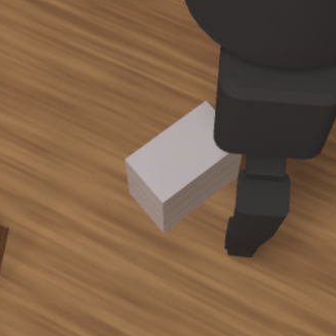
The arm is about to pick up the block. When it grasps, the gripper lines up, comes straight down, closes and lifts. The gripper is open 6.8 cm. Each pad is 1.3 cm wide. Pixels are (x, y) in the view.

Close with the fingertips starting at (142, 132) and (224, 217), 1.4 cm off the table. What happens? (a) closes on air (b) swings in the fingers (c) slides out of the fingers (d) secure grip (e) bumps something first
d
